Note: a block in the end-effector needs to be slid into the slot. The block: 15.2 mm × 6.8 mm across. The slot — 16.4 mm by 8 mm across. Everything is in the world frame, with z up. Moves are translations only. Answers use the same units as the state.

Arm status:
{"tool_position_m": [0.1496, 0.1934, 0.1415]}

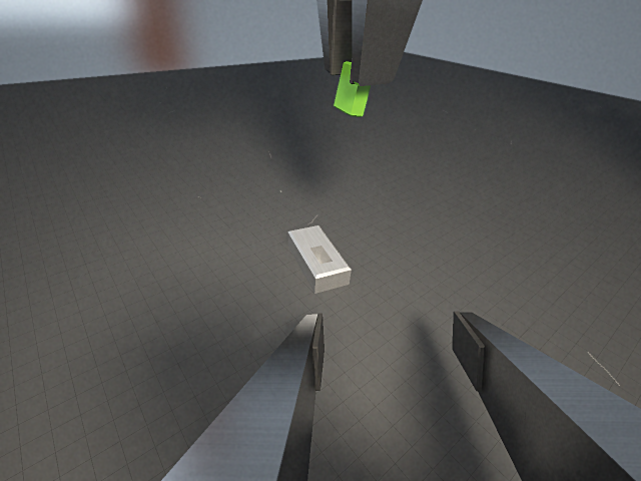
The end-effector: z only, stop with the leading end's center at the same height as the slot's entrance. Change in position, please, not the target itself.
[0.0000, 0.0000, -0.0842]
